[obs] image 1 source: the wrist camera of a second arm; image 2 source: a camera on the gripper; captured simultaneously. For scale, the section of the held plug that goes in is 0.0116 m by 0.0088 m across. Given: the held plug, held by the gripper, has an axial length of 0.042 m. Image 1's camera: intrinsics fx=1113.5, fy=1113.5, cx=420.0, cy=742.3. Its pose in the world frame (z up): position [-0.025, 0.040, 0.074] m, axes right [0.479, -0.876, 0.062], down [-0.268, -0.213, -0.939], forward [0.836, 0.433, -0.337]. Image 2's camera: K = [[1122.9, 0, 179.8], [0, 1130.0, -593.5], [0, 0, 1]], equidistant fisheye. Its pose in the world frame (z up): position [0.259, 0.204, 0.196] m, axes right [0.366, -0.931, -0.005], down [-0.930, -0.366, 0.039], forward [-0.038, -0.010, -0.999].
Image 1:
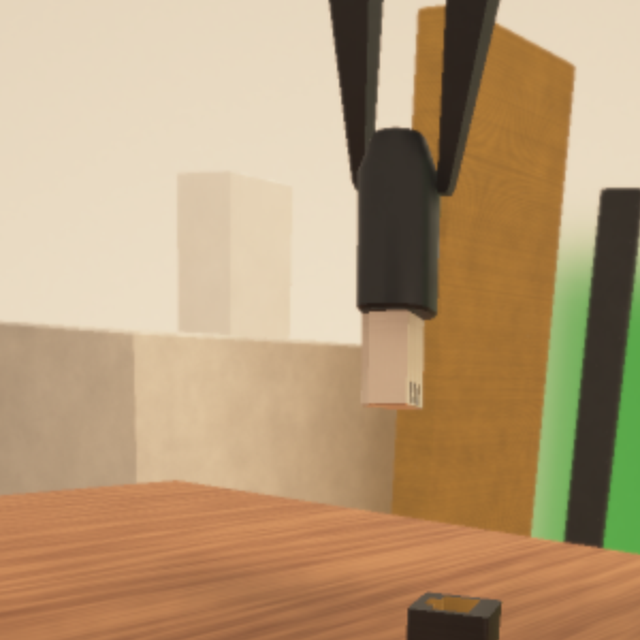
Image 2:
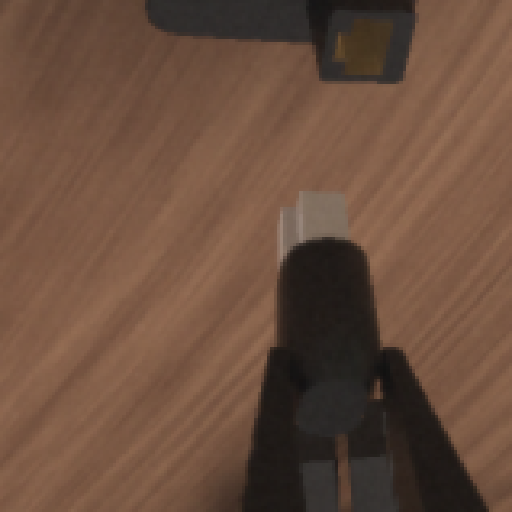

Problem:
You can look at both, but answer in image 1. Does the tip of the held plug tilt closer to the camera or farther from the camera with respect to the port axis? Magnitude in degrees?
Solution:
6 deg closer
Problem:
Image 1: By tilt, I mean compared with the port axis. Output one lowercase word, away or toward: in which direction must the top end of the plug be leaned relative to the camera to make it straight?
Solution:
toward
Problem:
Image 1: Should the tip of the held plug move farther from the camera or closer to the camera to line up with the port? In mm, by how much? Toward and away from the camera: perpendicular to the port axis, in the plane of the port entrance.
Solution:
7.5 mm farther
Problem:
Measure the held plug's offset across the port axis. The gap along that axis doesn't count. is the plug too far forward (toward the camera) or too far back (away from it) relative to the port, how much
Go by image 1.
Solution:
too far forward, 7.5 mm
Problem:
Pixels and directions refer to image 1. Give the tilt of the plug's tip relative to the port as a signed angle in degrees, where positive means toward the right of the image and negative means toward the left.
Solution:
+2°
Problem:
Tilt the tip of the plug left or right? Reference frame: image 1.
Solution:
Left
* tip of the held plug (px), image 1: (395, 407)
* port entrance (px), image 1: (456, 604)
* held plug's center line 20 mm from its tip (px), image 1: (398, 282)
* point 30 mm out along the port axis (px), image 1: (468, 440)
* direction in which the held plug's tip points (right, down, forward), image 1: [-0.02, 0.97, 0.23]
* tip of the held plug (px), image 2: (316, 220)
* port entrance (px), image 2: (368, 47)
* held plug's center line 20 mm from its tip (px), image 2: (323, 301)
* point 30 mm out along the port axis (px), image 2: (395, 152)
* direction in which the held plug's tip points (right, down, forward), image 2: [0.06, 0.07, 1.00]
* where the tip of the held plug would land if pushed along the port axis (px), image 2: (296, 90)
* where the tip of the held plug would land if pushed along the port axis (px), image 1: (385, 608)
